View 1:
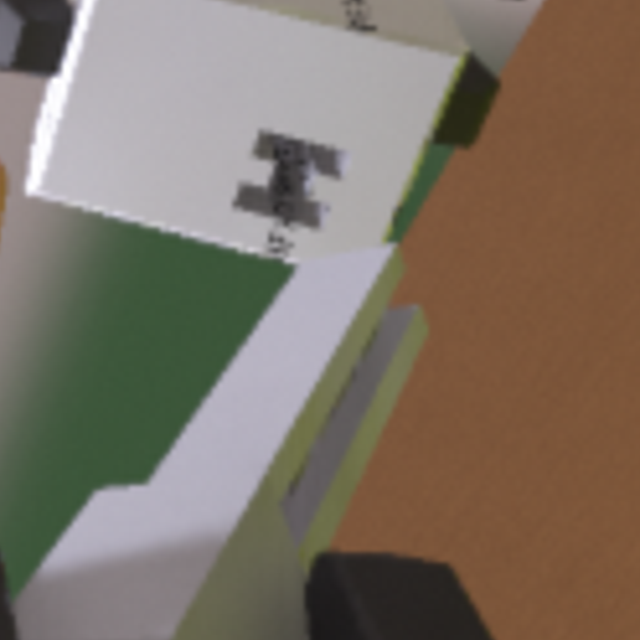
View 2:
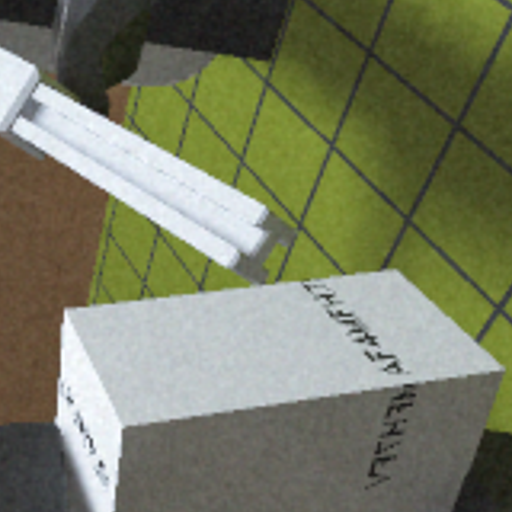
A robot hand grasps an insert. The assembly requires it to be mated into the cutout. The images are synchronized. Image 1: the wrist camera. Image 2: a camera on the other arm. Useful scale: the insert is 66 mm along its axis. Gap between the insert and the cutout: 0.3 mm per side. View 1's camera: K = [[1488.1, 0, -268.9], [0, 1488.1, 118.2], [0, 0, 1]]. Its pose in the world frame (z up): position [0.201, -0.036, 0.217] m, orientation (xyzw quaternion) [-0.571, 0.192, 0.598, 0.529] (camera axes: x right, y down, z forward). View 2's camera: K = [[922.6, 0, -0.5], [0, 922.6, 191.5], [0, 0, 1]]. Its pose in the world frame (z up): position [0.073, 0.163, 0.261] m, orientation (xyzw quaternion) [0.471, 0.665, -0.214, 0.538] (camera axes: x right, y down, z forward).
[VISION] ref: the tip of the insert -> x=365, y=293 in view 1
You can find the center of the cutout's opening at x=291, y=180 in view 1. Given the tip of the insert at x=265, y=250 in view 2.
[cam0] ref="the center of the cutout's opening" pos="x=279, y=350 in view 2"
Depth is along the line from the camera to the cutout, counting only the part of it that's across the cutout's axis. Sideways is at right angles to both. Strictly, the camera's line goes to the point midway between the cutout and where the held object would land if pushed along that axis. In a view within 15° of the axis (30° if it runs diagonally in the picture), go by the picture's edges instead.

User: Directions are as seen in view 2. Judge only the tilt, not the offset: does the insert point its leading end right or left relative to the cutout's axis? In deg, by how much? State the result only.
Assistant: 15° right
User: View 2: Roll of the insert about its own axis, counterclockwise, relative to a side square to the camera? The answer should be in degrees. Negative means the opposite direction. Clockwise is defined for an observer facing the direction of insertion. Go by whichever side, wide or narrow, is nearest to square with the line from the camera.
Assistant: 2
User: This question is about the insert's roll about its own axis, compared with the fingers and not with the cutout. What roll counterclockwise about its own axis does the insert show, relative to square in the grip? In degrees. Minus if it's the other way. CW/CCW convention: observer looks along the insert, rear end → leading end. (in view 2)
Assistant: 29
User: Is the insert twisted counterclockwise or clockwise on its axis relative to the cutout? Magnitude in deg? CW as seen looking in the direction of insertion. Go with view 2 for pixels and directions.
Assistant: 38° counterclockwise
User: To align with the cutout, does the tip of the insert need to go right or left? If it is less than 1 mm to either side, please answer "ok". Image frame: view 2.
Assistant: left
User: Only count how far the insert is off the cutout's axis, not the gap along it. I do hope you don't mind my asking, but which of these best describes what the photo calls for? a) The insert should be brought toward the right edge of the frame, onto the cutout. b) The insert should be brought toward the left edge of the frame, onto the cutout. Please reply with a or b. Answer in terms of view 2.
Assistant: b
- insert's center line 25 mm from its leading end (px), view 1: x=295, y=415
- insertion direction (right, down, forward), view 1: [0.24, -0.40, 0.88]
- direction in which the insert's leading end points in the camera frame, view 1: [0.55, -0.28, 0.79]
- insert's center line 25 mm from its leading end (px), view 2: x=128, y=168
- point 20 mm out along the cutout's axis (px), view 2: x=200, y=249
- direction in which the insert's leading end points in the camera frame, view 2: [0.54, 0.40, -0.74]
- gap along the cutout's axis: 15.3 mm
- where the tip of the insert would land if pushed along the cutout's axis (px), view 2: x=335, y=327
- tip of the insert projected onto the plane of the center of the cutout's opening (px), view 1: x=345, y=214
